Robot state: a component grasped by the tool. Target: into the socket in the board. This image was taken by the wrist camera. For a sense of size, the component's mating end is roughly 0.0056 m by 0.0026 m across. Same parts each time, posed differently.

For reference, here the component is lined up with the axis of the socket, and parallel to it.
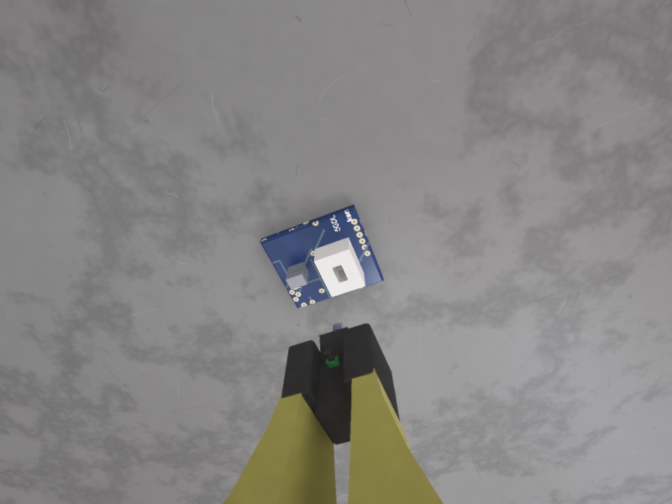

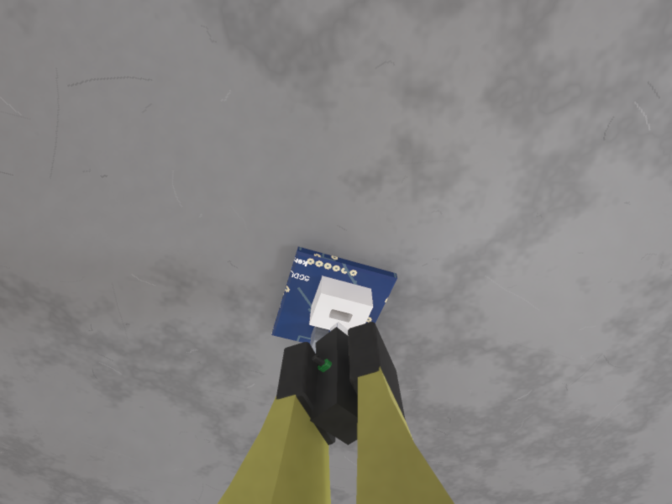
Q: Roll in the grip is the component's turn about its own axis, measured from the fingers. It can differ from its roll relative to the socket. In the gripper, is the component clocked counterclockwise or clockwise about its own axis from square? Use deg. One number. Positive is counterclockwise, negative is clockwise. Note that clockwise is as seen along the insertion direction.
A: 22.7

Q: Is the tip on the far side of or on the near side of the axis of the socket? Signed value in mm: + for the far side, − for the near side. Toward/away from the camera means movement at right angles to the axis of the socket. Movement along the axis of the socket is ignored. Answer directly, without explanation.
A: -1.8

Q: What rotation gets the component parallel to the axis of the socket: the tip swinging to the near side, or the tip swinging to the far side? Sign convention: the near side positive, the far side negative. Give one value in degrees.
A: 2.2

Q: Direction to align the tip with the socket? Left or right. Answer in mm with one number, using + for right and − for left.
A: -0.1

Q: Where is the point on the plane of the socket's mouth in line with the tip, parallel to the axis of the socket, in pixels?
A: (341, 310)

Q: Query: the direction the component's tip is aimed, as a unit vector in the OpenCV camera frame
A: [0.00, -0.49, 0.87]

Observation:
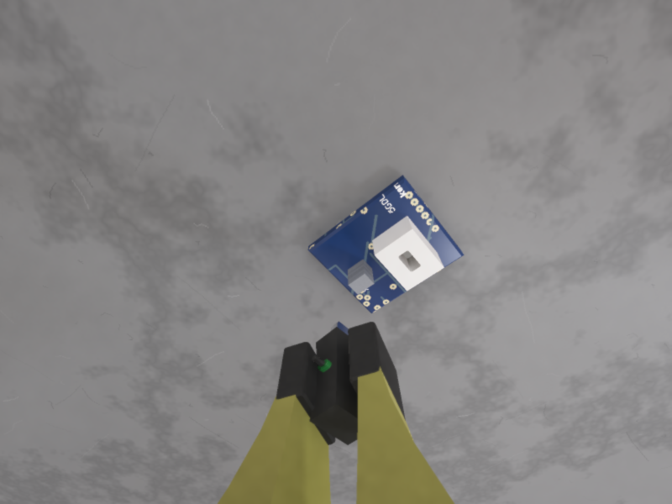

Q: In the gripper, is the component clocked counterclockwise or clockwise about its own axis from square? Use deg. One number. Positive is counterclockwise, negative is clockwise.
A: 23.3

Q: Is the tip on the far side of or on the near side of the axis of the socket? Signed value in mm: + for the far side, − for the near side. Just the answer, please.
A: 11.5

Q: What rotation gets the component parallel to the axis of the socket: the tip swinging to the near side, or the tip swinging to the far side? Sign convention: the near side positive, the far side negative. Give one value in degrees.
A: -0.2

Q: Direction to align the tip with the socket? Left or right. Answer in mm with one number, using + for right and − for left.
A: 20.3

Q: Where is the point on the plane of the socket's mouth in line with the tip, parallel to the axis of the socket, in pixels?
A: (341, 305)

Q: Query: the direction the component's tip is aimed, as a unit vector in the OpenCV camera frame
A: [0.01, -0.50, 0.87]
